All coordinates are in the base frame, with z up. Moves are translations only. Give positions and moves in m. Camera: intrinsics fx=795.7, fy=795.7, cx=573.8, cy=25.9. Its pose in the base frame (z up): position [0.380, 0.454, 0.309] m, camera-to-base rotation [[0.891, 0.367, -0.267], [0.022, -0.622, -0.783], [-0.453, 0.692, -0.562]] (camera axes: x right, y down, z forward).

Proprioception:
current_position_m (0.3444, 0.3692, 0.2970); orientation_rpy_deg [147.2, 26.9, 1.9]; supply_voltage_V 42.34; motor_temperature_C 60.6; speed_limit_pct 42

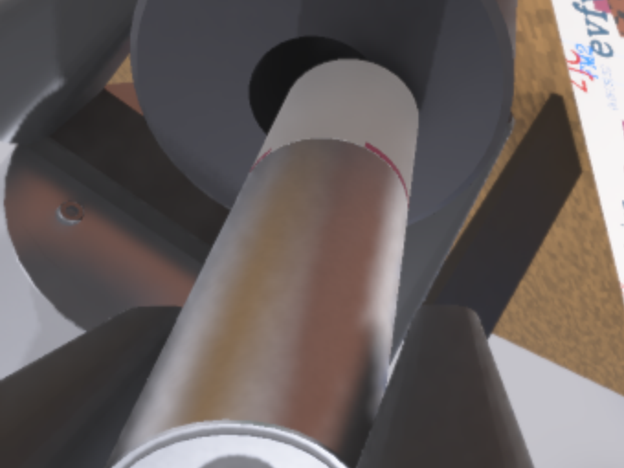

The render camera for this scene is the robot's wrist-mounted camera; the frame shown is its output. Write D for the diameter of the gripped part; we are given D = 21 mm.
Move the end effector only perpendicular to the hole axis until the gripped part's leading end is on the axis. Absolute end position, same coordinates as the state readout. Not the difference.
(0.3388, 0.3715, 0.2986)
